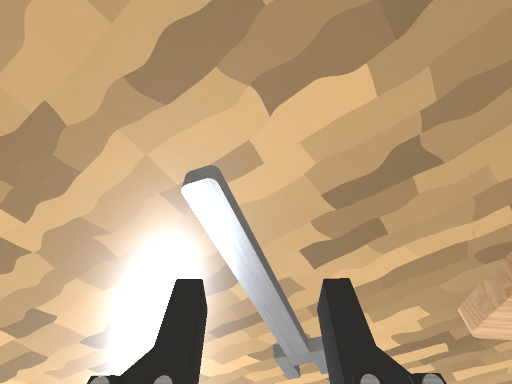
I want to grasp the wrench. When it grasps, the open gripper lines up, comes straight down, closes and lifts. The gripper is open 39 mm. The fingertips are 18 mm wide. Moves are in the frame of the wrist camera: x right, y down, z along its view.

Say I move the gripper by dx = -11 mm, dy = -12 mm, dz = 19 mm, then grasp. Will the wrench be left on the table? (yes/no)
yes
